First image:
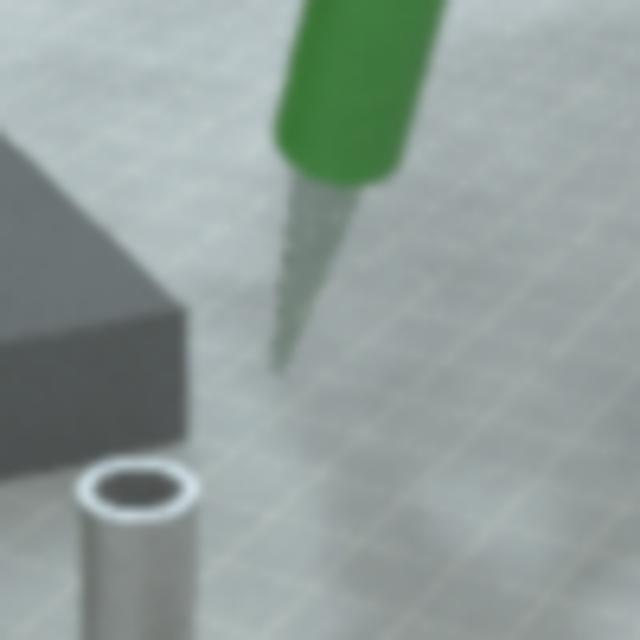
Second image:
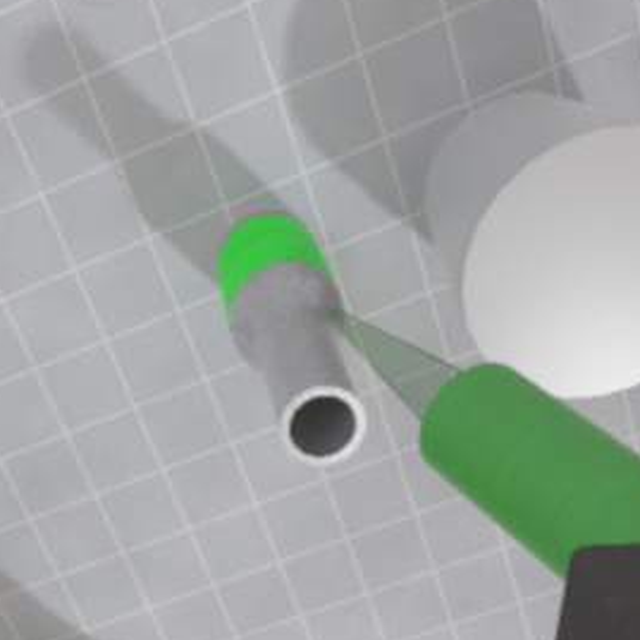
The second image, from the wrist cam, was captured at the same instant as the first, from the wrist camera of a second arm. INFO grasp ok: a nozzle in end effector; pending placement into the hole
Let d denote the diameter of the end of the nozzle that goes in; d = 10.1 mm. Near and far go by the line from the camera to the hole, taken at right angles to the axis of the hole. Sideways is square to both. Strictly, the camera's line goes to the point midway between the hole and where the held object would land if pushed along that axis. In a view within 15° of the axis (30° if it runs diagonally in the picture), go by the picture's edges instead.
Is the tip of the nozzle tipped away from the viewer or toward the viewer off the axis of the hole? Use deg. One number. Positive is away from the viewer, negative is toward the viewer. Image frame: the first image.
19

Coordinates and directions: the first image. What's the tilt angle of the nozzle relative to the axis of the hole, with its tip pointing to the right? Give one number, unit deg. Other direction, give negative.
-10

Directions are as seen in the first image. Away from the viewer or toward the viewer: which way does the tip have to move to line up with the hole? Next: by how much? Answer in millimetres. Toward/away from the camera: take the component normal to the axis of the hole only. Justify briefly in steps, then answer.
The first image: tip at (277, 368), hole at (138, 488)
The second image: tip at (333, 313), hole at (322, 426)
Let g be the gap along the axis, d the offset away from the first image's camera, and s the offset to the right in the first image
s ≈ 17.4 mm
In the first image it looks 14.8 mm out along the axis: 0.88 g + 0.48 d - 0.01 s = 14.8
In the second image it looks -16.0 mm out along the axis: 0.44 g - 0.77 d - 0.46 s = -16.0
Solving: g = 8.7 mm, d = 15.3 mm
So: 15.3 mm toward

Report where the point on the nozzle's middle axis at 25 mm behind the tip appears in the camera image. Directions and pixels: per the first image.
(316, 222)

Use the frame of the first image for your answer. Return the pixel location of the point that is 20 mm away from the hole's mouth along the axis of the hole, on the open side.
(138, 339)

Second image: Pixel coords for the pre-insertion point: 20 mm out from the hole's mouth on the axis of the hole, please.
(340, 479)

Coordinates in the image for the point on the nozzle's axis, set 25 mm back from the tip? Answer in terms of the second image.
(419, 379)

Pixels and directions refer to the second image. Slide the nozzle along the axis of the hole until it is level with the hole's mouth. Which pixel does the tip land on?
(325, 294)

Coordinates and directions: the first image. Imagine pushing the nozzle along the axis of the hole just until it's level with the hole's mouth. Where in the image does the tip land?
(276, 430)

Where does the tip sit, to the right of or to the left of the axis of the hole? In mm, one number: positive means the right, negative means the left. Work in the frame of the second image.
7.9

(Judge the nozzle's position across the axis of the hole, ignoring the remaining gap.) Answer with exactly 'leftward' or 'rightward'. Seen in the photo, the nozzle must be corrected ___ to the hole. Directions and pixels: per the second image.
leftward
